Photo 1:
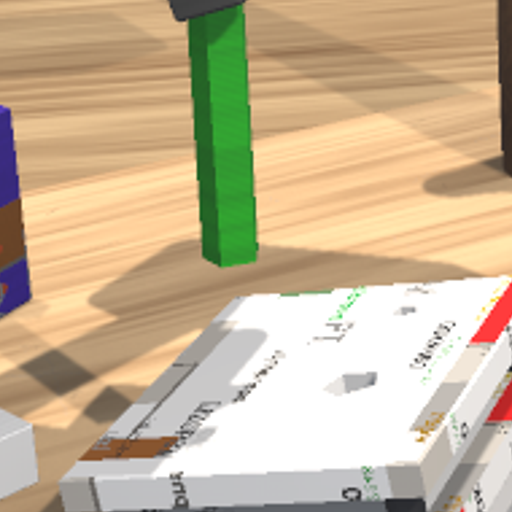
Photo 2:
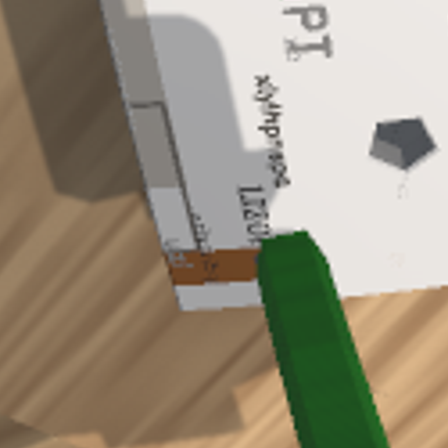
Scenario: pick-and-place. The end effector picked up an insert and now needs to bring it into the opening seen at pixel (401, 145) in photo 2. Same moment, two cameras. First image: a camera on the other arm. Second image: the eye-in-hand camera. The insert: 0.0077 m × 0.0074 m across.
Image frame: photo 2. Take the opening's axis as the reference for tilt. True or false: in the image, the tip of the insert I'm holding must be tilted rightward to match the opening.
True
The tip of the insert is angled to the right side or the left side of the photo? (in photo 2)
It is angled to the left side.
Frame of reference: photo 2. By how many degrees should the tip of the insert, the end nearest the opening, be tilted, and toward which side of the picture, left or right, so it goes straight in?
9.8° to the right
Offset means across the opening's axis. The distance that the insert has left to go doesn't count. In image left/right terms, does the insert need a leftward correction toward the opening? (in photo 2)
No
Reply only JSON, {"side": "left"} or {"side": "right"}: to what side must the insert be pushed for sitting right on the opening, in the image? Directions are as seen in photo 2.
{"side": "right"}
